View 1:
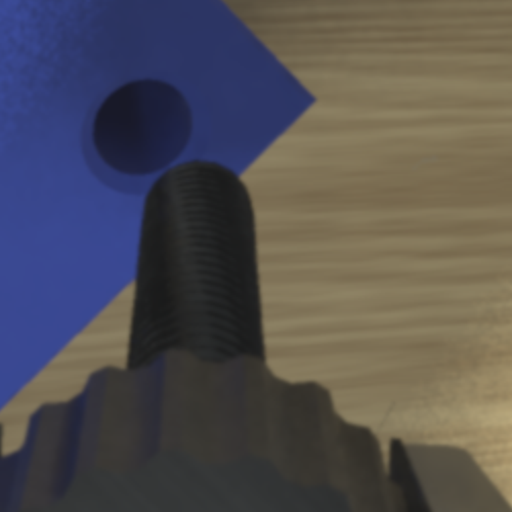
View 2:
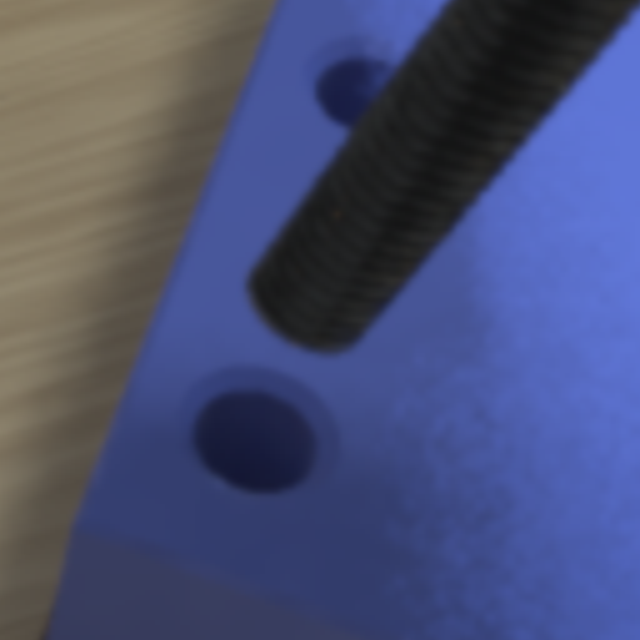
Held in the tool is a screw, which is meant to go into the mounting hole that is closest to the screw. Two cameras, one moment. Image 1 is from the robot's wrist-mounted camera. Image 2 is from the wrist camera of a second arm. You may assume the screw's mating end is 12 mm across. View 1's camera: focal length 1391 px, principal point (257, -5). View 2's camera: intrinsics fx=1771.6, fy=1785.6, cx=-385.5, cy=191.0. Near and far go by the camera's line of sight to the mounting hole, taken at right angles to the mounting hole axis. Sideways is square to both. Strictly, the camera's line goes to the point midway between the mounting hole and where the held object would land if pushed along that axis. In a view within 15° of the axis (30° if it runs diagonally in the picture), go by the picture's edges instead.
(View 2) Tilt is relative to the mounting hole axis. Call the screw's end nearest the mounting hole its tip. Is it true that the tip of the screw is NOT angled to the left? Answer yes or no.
no
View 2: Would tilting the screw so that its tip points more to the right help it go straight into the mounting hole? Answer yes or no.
yes
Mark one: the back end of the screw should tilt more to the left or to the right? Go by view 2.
left
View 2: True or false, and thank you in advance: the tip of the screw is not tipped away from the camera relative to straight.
True
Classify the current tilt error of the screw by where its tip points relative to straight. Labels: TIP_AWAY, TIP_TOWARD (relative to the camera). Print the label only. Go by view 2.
TIP_TOWARD
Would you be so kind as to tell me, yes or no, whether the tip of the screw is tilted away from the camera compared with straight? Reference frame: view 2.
No
